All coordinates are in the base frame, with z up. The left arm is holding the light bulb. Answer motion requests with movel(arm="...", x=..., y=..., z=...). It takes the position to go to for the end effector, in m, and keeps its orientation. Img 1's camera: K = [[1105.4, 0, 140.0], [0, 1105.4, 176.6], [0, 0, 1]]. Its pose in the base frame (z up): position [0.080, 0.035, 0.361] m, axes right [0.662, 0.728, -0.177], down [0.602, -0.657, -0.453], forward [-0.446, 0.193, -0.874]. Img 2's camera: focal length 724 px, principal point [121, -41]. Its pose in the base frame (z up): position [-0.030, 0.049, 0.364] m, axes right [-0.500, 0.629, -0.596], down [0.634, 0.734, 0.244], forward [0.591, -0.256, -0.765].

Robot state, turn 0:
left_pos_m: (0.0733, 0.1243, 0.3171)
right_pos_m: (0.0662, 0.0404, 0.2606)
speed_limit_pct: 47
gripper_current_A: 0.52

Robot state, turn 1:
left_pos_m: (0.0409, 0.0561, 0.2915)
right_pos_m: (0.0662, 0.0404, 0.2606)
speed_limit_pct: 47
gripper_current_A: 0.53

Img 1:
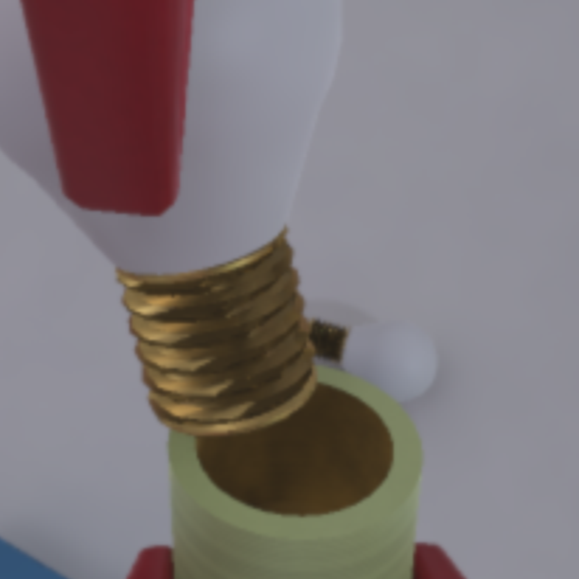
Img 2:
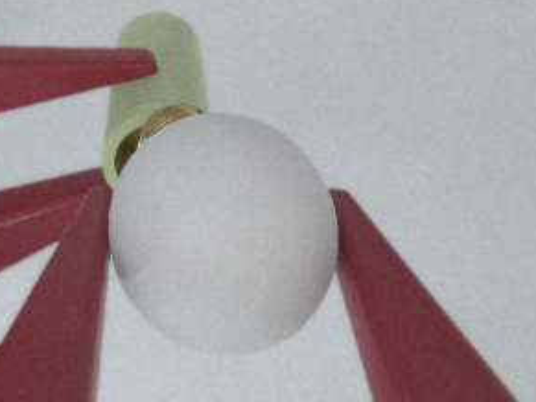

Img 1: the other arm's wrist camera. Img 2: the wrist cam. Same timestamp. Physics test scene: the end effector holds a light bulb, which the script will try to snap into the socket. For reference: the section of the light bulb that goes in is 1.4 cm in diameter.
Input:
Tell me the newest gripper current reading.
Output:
0.53 A
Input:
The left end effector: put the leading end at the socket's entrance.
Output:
movel(arm="left", x=0.0470, y=0.0565, z=0.2917)
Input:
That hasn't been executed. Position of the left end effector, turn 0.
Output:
(0.0733, 0.1243, 0.3171)
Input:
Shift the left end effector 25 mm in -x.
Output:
movel(arm="left", x=0.0159, y=0.0561, z=0.2915)
